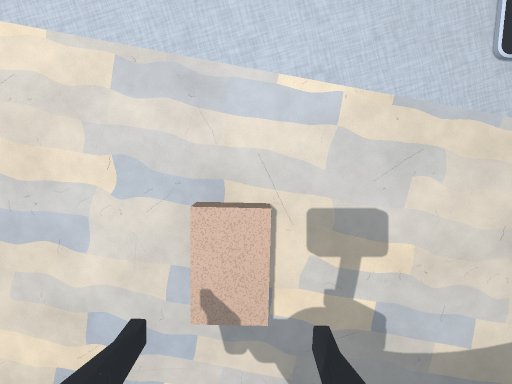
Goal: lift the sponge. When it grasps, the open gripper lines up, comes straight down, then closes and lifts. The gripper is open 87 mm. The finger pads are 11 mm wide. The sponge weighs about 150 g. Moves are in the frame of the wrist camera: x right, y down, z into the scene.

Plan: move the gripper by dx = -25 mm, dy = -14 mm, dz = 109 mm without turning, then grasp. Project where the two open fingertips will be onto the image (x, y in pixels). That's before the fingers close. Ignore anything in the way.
(160, 259) and (260, 263)

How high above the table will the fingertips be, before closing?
19 mm

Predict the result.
A finger hits the sponge on the way in.
